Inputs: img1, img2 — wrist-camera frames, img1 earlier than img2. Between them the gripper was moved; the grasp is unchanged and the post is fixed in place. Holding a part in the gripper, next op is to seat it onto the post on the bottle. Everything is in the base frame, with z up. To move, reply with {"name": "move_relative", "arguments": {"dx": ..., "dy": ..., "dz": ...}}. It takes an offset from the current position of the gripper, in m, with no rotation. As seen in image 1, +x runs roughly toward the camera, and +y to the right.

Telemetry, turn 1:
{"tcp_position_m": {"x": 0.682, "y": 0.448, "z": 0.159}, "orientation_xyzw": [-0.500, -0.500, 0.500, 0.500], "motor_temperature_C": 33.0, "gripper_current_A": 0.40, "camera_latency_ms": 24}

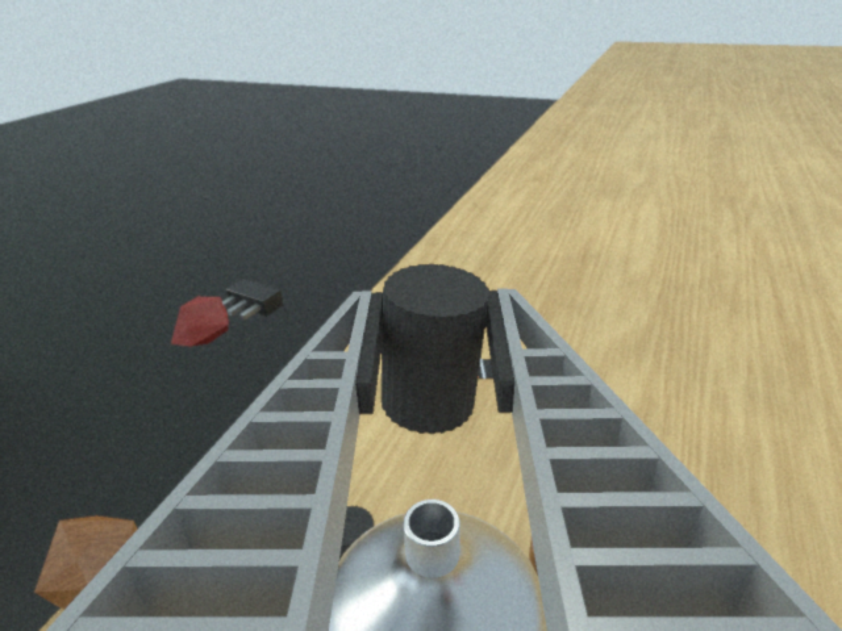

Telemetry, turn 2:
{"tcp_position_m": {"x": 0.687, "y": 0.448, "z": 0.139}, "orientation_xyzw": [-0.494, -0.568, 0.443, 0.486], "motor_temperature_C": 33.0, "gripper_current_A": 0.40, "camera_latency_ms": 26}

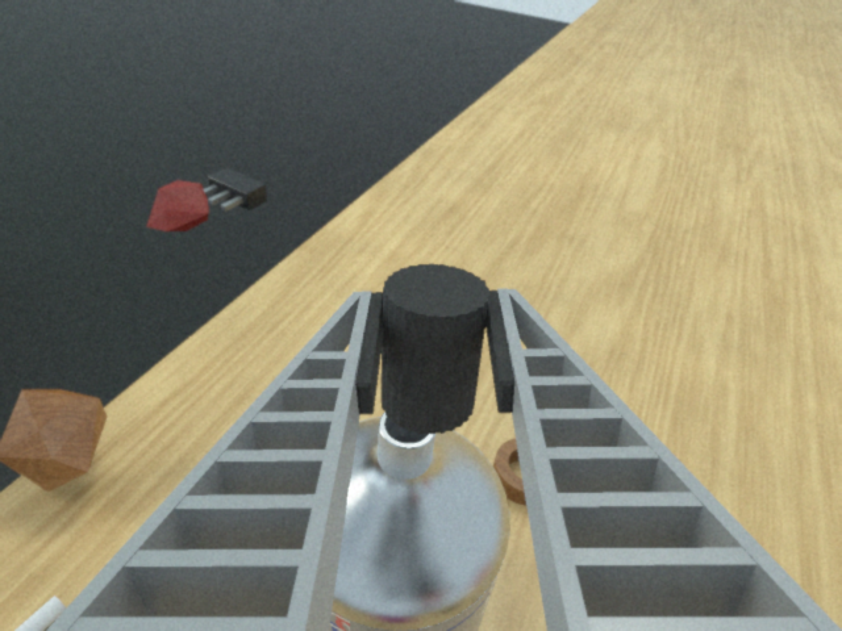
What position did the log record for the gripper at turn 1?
{"x": 0.682, "y": 0.448, "z": 0.159}
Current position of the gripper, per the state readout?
{"x": 0.687, "y": 0.448, "z": 0.139}
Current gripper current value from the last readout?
0.40 A
